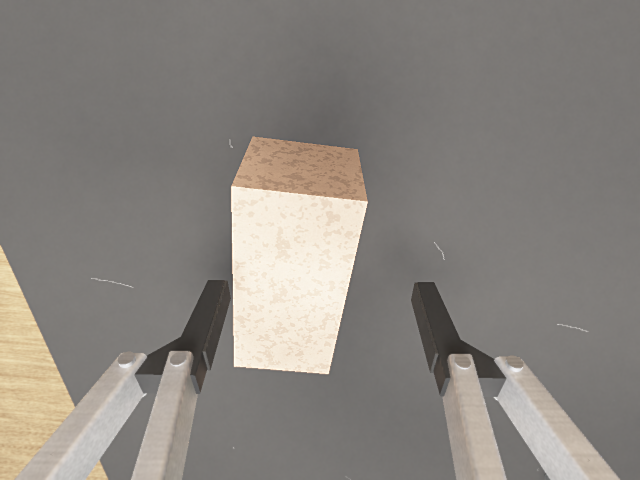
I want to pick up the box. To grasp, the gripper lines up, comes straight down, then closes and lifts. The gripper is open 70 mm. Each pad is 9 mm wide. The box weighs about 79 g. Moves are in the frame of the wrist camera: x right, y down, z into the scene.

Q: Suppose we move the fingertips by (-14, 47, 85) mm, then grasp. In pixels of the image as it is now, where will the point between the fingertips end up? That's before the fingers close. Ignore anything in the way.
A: (297, 348)

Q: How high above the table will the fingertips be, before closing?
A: 34 mm

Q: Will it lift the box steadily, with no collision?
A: No.
